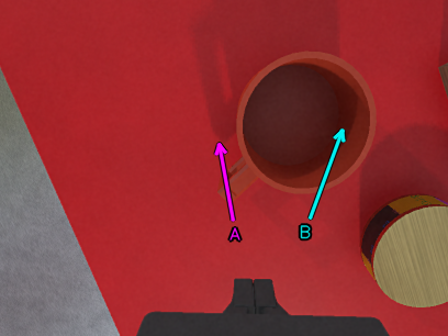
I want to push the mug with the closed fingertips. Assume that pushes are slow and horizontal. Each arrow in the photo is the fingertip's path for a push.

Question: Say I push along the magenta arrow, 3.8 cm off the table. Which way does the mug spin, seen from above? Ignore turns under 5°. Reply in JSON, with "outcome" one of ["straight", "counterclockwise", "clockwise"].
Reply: {"outcome": "clockwise"}
